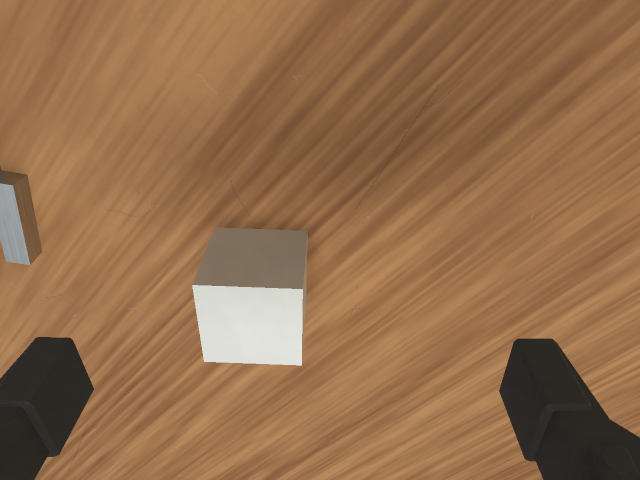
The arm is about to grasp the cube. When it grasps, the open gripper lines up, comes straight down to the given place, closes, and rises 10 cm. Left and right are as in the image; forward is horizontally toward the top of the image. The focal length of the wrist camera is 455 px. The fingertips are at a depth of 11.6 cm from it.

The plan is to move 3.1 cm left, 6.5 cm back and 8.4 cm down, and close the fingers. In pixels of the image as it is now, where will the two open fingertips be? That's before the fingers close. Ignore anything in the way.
[136, 322] and [354, 322]

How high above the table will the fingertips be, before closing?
2.4 cm

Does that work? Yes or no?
Yes

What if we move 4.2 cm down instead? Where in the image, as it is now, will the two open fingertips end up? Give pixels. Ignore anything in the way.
[142, 266] and [463, 266]

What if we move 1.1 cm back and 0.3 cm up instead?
[92, 401] and [499, 404]

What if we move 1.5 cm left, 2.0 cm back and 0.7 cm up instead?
[37, 434] and [439, 438]
